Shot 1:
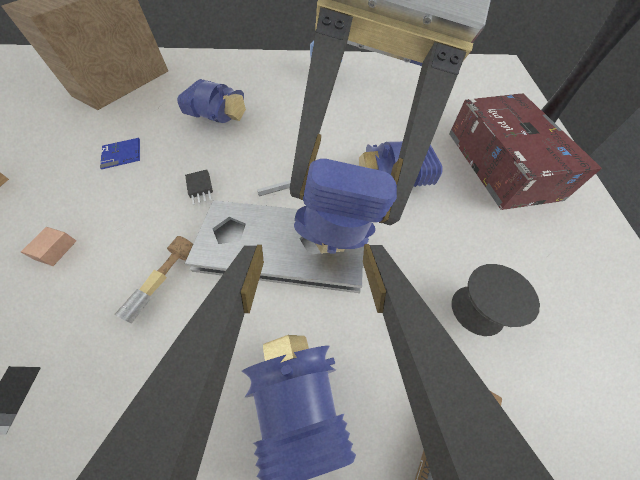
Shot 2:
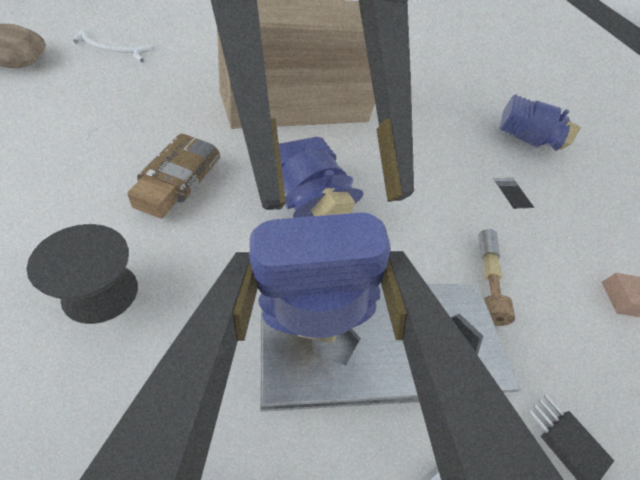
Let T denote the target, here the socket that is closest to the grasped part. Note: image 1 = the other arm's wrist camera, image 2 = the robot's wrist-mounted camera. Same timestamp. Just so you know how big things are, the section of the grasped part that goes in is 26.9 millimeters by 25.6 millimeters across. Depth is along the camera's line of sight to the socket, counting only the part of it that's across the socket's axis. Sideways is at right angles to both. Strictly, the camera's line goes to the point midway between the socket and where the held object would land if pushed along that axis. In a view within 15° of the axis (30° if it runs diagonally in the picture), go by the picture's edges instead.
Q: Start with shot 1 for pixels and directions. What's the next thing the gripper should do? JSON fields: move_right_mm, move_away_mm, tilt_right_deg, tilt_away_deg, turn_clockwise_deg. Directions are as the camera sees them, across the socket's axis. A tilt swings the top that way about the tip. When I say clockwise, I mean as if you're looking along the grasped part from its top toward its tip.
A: {"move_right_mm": -8.5, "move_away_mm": 6.4, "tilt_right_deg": -10, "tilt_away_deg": 2, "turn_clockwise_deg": 1}
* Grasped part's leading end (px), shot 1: [328, 239]
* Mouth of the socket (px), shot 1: [317, 240]
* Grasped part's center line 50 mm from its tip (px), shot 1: [347, 195]
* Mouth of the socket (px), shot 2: [334, 338]
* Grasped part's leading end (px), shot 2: [319, 318]
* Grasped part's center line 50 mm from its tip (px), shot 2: [319, 260]
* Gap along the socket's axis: 12.5 mm
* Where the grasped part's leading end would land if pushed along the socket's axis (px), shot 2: [315, 329]
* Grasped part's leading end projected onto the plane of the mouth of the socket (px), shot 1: [328, 247]
